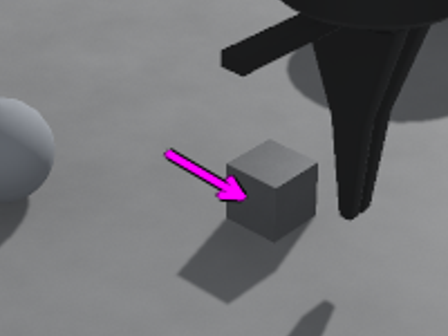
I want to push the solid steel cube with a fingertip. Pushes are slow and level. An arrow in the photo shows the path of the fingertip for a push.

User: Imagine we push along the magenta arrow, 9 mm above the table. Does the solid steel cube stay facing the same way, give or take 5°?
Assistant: No.

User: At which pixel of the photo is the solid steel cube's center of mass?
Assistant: [271, 190]

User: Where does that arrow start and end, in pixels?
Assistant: From [169, 154] to [241, 196]
